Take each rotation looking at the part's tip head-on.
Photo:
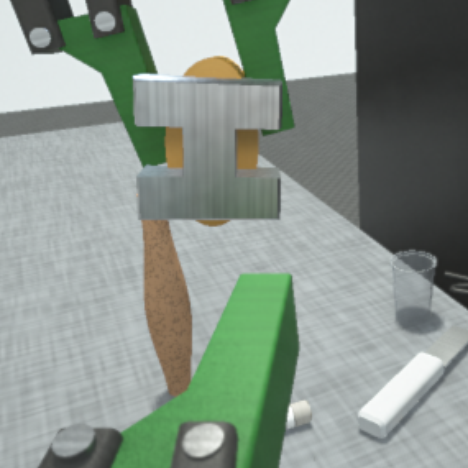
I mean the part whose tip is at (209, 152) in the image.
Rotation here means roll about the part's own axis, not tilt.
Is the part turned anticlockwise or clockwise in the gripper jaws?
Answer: Clockwise
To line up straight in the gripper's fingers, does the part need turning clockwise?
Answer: No
